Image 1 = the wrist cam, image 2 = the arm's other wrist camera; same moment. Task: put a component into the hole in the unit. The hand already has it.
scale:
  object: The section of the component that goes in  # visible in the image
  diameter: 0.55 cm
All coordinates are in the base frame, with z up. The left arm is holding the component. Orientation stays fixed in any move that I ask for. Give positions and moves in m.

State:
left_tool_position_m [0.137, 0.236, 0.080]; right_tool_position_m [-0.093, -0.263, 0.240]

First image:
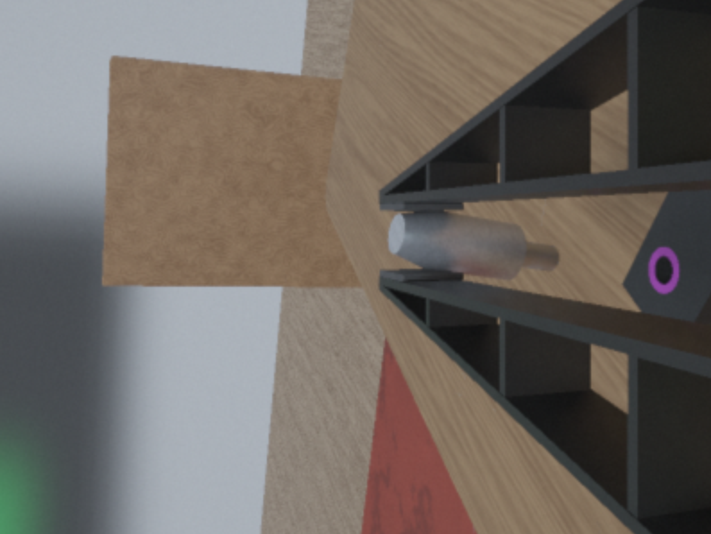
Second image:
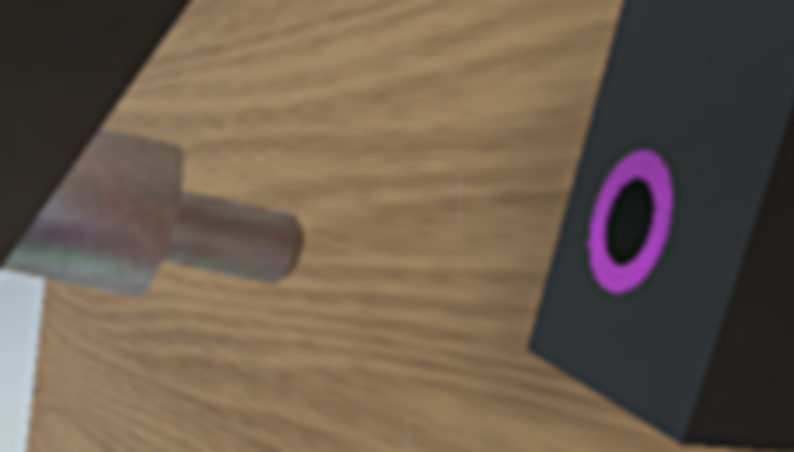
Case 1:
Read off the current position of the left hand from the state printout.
[0.137, 0.236, 0.080]

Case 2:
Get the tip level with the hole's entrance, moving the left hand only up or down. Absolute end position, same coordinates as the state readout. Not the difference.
[0.137, 0.236, 0.061]

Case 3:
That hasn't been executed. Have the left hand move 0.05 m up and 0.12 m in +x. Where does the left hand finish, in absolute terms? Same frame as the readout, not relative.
[0.257, 0.236, 0.130]
